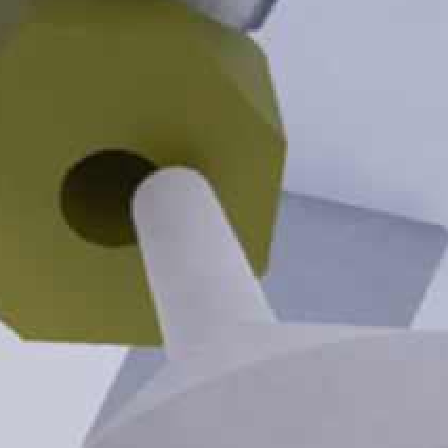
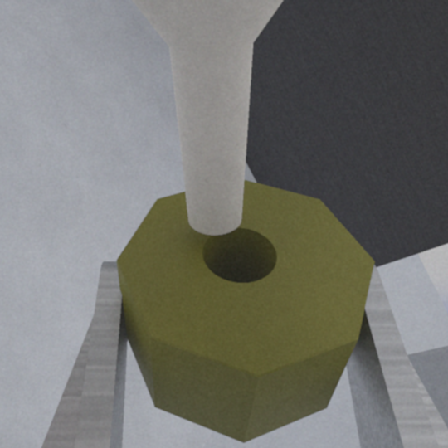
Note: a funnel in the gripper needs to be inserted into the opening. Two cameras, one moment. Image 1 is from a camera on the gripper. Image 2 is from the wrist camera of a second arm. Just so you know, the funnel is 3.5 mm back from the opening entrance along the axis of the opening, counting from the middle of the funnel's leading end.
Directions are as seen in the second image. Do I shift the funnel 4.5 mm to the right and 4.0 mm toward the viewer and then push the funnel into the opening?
Not yet. Tilt the funnel's back end 5° to the right and 6° toward the viewer, pivoting on its tip. Then make that move, and guide it straight in.
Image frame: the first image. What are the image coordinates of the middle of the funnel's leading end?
(172,204)
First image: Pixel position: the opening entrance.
(115,199)
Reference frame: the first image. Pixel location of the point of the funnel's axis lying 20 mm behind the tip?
(213,315)
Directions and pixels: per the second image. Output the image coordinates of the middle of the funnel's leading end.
(214,218)
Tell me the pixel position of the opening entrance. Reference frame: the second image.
(239,254)
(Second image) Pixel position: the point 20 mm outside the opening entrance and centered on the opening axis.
(252,153)
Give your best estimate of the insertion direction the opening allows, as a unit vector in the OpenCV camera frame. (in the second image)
[0.00, 0.69, 0.72]
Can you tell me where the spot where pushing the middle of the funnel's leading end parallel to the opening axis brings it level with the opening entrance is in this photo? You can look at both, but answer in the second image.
(213,233)
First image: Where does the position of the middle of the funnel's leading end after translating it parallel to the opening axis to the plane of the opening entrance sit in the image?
(170,187)
